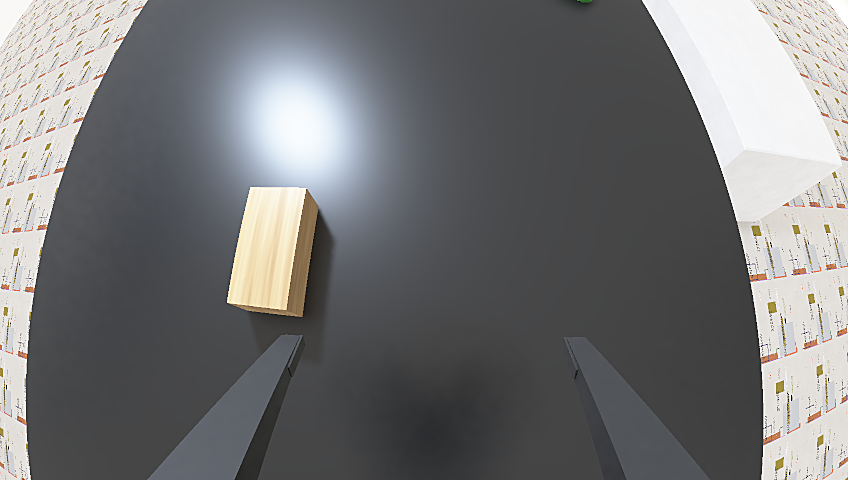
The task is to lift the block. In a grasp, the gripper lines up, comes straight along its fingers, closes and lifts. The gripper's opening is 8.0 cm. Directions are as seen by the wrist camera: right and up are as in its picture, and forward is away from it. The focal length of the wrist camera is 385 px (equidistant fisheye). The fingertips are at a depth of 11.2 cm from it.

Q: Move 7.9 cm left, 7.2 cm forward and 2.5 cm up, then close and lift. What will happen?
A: It's held firmly, and lifts cleanly.
